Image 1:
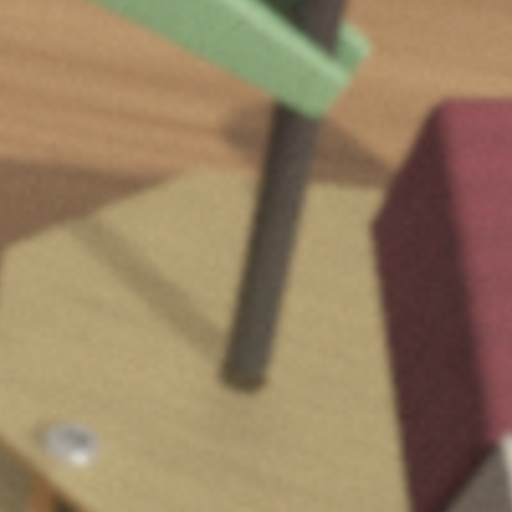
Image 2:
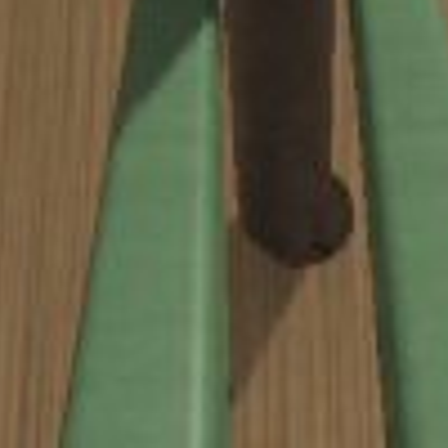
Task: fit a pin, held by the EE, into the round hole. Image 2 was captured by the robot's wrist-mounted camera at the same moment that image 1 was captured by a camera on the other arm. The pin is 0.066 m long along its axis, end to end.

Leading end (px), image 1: [247, 362]
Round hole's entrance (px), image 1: [241, 376]
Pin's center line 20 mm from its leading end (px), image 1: [274, 225]
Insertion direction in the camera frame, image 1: [-0.02, 0.80, 0.60]
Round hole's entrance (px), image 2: [301, 214]
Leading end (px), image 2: [283, 206]
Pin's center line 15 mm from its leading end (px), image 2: [281, 110]
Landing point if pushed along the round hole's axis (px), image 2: [284, 214]
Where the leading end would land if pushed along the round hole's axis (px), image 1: [245, 372]
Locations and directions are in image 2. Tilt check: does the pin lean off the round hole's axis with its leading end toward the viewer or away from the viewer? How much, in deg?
0°
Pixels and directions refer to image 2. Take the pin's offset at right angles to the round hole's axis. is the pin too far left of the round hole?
yes
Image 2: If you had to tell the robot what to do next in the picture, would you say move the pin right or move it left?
I'd say move it right.
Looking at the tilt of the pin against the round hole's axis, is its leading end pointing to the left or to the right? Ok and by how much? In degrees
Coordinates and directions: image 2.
Left, 1°
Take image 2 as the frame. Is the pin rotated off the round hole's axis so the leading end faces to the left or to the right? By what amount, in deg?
Left, 1°
